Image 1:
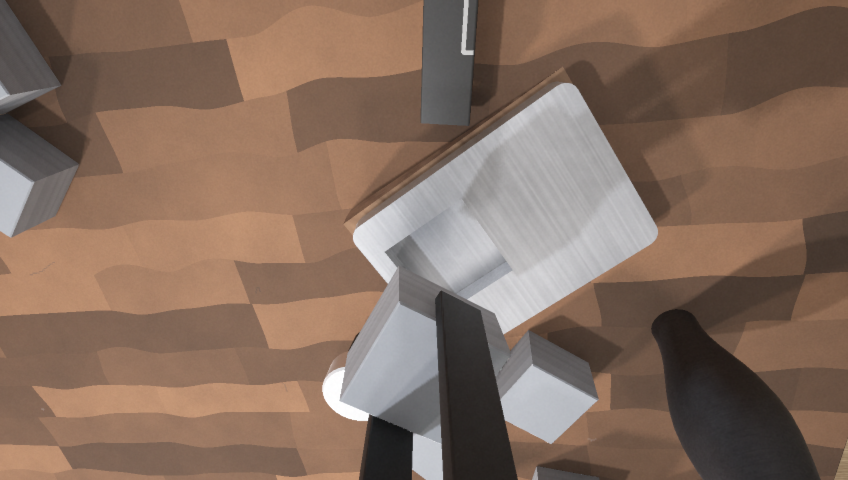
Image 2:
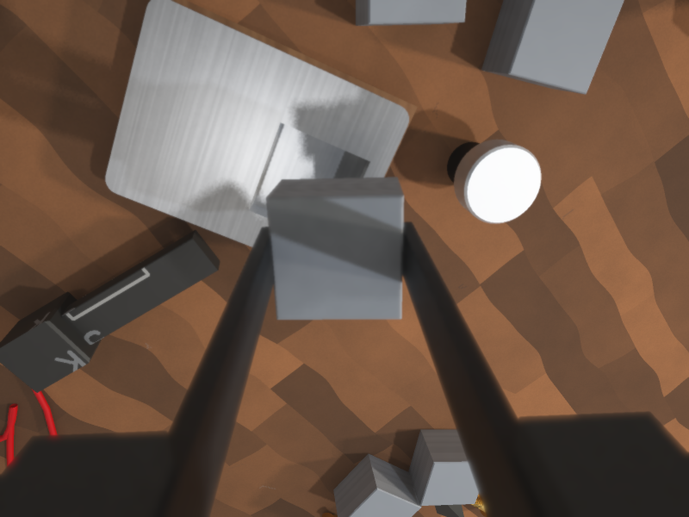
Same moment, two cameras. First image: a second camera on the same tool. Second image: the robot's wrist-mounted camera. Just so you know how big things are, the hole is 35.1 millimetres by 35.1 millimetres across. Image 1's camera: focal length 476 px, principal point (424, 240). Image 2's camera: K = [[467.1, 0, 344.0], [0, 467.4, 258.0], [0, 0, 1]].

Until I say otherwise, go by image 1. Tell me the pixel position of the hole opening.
(449, 261)
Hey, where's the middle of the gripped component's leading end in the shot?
(420, 332)
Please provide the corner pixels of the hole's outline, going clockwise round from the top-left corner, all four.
(384, 251), (461, 198), (512, 270), (438, 317)
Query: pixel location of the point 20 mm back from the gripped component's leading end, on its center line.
(424, 370)
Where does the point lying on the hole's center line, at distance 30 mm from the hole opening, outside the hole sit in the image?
(456, 297)
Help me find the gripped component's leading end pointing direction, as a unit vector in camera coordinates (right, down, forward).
[-0.05, -0.32, 0.94]
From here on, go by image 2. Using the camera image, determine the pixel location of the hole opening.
(308, 186)
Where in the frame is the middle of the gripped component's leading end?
(341, 233)
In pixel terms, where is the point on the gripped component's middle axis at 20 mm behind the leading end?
(337, 255)
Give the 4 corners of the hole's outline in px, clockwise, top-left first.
(280, 122), (370, 161), (333, 244), (248, 210)
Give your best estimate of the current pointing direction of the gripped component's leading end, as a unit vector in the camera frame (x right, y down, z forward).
[0.04, -0.35, 0.94]
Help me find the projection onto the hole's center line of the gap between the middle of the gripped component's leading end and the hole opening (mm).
38.1 mm
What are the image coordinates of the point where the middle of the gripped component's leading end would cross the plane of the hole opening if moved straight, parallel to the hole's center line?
(342, 201)
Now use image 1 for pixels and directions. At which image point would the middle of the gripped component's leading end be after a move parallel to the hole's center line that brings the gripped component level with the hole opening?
(419, 280)
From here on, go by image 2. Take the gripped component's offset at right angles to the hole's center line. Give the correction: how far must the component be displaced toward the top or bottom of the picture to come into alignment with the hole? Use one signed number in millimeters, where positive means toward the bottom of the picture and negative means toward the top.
-5.8 mm
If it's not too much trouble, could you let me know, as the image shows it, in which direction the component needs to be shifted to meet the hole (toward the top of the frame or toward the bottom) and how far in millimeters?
Toward the top of the frame, 5.8 mm
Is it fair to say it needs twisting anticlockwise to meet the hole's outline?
No
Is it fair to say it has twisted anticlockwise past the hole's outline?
Yes
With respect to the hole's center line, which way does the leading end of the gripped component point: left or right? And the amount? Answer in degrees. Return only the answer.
Right, 2 degrees
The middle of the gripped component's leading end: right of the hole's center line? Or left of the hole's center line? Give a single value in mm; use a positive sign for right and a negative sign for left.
12.6
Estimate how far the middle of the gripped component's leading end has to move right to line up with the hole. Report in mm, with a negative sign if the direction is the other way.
-12.6
